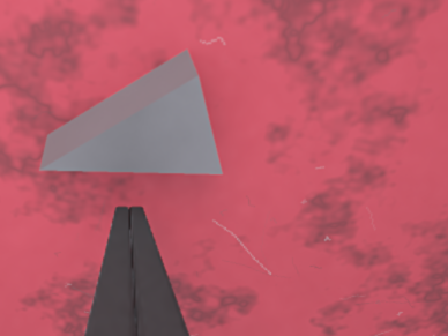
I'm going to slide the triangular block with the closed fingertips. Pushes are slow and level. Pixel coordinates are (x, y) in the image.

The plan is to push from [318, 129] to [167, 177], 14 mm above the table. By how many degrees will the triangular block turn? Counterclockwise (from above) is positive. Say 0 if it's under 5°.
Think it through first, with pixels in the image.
In the image, it goes mostly left.
The center of mass is at [149, 124]. Projected to the push's height, it's at [150, 132].
The push's line passes below the center of mass.
Pushing left, below the center of mass, turns it clockwise.
Answer: -39
